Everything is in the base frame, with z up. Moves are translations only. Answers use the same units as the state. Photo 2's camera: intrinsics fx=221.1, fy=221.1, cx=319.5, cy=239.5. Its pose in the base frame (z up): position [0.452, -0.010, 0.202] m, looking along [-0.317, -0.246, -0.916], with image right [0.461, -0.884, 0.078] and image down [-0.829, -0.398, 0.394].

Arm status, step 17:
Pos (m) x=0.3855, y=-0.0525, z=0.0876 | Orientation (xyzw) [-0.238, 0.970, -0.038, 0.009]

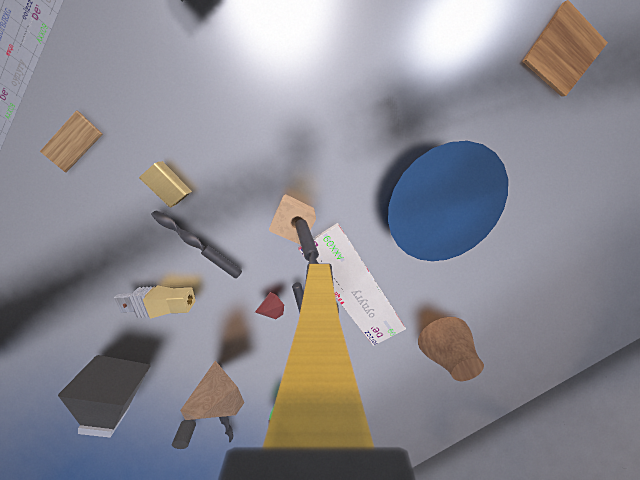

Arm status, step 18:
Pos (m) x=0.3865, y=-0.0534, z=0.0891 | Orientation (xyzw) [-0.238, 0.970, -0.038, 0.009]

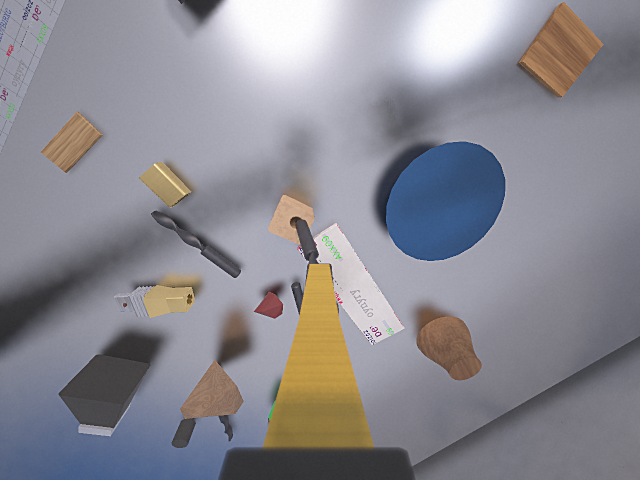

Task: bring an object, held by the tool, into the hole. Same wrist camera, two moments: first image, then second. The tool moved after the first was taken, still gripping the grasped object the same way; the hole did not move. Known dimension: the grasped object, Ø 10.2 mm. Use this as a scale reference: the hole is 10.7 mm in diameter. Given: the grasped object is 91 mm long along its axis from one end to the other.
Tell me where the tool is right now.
x=0.3865, y=-0.0534, z=0.0891
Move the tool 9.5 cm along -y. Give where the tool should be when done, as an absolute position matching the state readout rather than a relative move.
x=0.3865, y=-0.1484, z=0.0891
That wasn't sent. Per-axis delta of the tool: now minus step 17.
x=0.0010, y=-0.0009, z=0.0015
